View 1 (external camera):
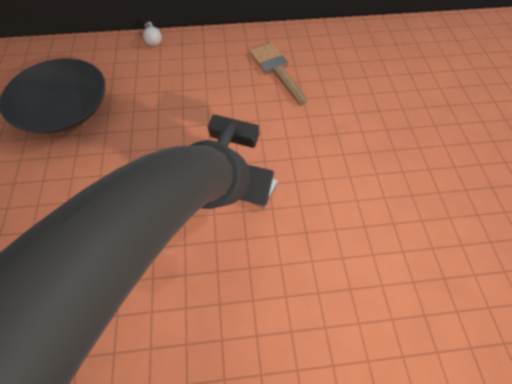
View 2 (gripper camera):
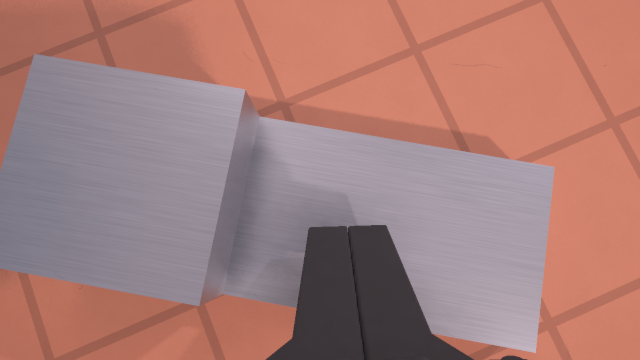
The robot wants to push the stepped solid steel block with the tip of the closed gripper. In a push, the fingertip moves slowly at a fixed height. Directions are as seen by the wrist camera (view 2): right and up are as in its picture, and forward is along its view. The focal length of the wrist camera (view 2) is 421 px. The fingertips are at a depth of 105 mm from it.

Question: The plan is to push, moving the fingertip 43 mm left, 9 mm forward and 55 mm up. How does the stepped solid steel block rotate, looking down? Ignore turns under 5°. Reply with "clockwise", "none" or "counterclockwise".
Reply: counterclockwise

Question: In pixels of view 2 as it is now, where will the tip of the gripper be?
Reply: (188, 39)

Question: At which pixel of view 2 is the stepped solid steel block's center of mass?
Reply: (250, 204)

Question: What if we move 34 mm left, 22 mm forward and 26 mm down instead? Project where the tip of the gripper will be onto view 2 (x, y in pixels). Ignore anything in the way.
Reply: (231, 321)

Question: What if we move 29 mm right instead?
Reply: (462, 247)

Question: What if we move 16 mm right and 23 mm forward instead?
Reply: (396, 235)

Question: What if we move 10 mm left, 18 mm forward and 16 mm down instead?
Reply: (311, 291)

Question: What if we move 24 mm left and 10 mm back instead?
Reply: (246, 254)

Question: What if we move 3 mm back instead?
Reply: (348, 248)
